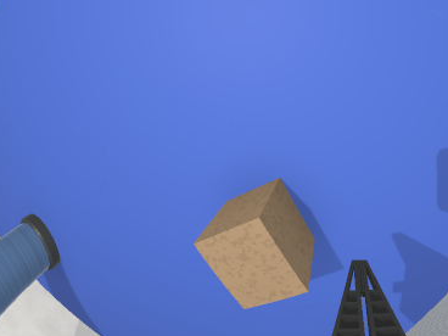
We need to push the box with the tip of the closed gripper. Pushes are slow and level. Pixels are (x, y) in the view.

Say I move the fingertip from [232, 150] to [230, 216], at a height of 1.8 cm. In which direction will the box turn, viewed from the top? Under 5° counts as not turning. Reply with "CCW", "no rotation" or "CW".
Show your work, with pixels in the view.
In the view, it goes mostly down.
The center of mass is at [261, 242]. Projected to the push's height, it's at [265, 231].
The push's line passes left of the center of mass.
Pushing down, left of the center of mass, turns it counterclockwise.
Answer: CCW
